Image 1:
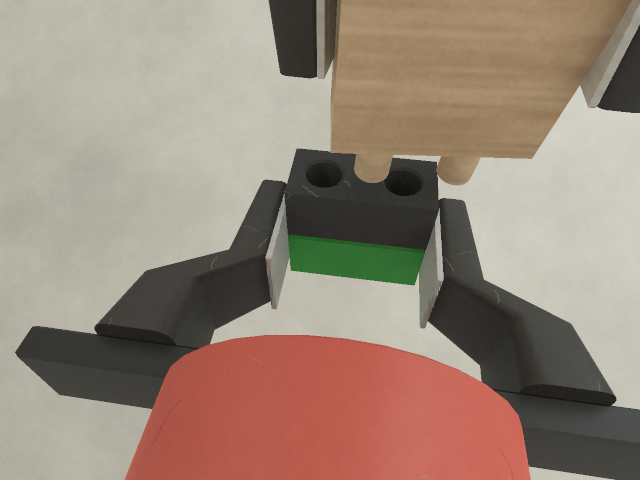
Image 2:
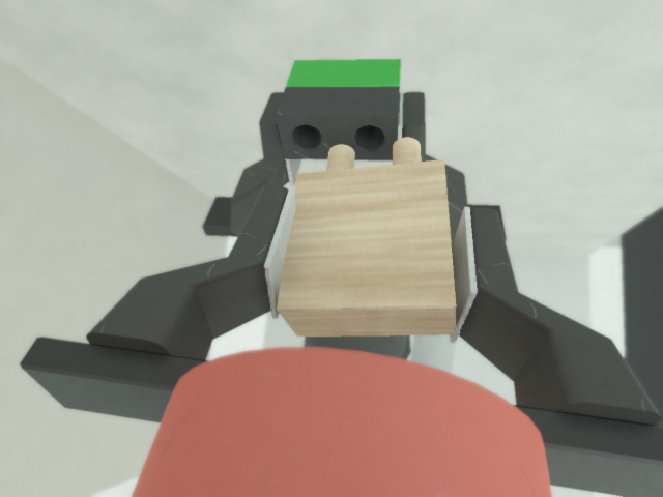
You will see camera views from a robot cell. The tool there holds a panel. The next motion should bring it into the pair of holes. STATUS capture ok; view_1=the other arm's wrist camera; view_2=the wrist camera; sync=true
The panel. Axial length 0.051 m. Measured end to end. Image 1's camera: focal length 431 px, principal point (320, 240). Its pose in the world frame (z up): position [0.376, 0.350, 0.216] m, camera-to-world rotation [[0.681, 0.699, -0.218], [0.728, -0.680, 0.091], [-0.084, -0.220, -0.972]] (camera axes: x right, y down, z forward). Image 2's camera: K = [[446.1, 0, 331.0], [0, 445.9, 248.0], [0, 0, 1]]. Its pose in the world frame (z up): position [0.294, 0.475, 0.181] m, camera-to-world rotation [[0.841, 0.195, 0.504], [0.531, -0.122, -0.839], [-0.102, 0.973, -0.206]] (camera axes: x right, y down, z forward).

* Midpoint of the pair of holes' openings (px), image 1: (363, 177)
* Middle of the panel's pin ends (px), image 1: (412, 172)
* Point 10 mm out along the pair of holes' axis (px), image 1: (367, 140)
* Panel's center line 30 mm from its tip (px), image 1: (453, 44)
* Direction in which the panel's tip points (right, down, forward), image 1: [-0.03, 0.53, 0.85]
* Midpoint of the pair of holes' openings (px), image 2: (337, 138)
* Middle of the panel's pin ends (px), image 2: (373, 149)
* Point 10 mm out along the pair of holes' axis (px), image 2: (333, 162)
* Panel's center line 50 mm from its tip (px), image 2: (367, 320)
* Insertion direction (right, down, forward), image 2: [0.12, -0.78, 0.62]
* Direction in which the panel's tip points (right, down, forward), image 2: [0.07, -0.85, 0.53]
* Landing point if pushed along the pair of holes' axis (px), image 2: (374, 141)
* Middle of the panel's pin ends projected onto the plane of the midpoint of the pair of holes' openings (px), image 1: (409, 184)
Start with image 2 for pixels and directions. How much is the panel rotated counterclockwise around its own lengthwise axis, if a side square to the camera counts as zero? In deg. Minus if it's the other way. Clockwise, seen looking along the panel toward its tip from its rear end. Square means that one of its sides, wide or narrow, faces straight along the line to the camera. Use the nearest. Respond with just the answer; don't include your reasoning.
9
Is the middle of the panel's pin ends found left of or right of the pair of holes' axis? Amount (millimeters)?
Right, 10.2 mm
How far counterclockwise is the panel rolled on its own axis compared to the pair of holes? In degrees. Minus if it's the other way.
7
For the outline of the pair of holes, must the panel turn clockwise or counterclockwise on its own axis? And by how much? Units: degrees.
Clockwise, 7°
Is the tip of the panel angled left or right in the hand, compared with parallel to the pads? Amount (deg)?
Left, 4°
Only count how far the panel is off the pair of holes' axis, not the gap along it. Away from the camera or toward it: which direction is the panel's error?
Toward the camera.
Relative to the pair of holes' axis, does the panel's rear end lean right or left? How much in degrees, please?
Right, 3°
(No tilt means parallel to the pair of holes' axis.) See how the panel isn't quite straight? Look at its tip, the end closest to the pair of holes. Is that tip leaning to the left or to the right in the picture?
Left
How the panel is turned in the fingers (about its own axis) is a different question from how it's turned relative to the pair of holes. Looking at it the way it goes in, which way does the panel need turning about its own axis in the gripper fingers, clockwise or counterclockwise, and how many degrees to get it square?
12° clockwise
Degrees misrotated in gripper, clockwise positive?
-12°
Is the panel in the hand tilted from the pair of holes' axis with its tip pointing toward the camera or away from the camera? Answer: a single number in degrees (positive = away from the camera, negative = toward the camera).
-6
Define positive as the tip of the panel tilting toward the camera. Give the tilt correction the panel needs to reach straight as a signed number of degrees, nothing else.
-6
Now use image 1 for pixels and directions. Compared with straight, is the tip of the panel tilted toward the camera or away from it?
The tip is tilted 7° away from the camera.
